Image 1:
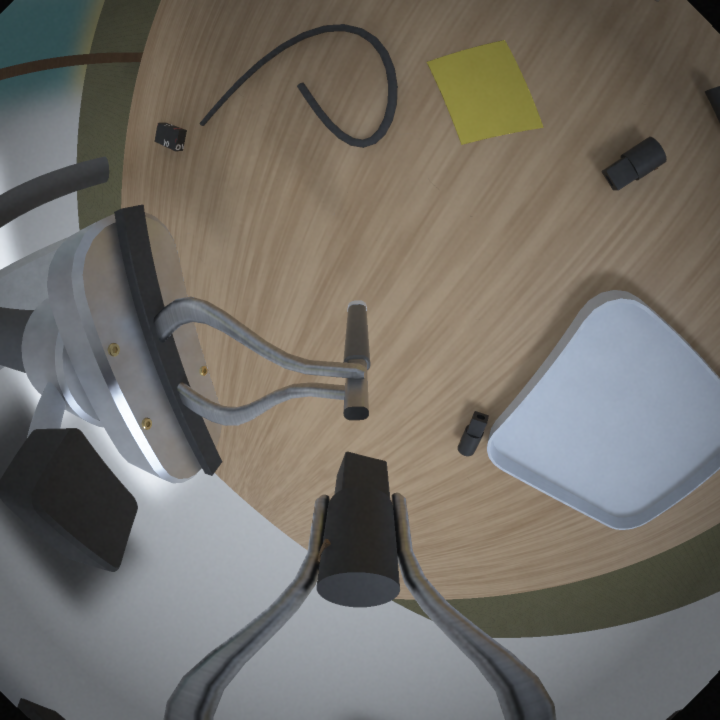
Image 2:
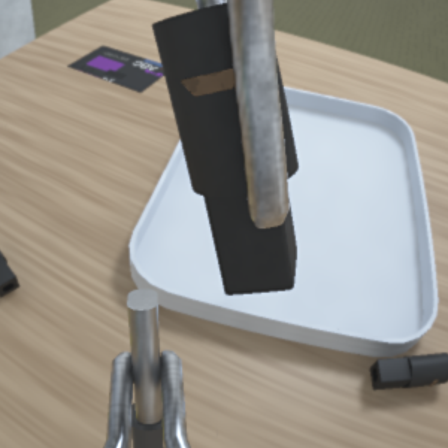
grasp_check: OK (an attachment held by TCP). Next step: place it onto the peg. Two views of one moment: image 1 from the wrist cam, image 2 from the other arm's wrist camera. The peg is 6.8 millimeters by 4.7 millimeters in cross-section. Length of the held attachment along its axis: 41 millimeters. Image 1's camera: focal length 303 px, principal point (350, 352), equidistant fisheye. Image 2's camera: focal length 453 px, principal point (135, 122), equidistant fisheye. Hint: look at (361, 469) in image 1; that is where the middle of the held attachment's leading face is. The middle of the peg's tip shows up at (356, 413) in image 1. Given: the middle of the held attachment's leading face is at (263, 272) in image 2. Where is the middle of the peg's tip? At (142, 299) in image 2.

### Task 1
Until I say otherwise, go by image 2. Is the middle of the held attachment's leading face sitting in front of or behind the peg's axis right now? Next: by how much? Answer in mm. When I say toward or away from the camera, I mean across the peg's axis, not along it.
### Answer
behind, 3 mm

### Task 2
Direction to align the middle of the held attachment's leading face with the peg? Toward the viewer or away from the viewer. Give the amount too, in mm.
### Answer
toward, 3 mm

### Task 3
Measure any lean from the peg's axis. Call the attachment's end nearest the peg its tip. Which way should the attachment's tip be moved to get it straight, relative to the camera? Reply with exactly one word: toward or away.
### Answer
toward

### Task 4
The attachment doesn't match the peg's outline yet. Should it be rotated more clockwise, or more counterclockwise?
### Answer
It should be rotated more counterclockwise.

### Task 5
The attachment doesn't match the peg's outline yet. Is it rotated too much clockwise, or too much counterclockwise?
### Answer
It's rotated too much clockwise.

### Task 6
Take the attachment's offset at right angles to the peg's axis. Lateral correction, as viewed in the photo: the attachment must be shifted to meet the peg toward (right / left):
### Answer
Left

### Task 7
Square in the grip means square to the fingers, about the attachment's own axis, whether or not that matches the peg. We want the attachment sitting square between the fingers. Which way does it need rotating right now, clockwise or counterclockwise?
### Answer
It needs rotating counterclockwise, by 20°.

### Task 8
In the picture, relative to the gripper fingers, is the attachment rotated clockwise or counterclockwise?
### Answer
It's rotated clockwise.

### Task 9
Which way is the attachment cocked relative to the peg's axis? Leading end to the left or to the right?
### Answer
right

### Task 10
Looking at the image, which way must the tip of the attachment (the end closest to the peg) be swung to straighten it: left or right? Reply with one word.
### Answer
left

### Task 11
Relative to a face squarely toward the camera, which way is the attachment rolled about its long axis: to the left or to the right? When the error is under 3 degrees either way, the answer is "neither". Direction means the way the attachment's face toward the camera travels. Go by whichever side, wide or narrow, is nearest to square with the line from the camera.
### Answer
left
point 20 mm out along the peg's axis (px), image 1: (355, 472)
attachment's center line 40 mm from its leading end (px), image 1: (358, 588)
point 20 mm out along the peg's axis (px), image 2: (135, 177)
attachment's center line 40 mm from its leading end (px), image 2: (208, 16)
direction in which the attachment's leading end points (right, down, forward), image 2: [0.25, 0.96, 0.13]
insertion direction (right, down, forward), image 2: [0.06, 0.99, 0.13]
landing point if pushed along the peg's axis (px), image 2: (262, 288)
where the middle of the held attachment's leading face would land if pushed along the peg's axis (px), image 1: (361, 461)

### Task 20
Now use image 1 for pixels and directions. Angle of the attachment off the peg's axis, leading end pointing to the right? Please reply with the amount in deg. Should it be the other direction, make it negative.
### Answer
+1
